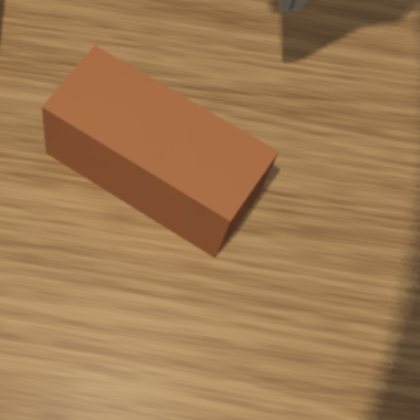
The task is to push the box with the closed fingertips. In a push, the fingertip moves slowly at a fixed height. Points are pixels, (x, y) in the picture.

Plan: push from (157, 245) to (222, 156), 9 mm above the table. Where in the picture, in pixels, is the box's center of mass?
(155, 152)

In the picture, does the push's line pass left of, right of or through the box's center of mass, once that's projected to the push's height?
Right of it

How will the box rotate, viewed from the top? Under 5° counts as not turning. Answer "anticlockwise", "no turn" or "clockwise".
anticlockwise
